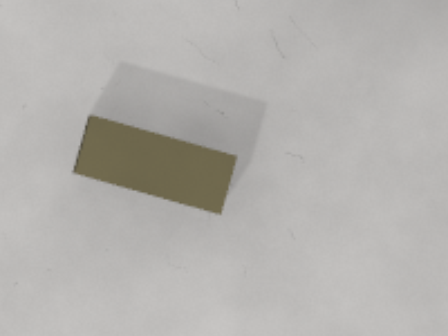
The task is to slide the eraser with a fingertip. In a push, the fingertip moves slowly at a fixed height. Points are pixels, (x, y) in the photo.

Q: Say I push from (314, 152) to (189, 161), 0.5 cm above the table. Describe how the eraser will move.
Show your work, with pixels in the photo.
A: In the photo, it goes mostly left.
The center of mass is at (154, 164).
The push's line passes through the center of mass.
Pushing left, through the center of mass, slides it with almost no turn.
Answer: It slides along with almost no turn.
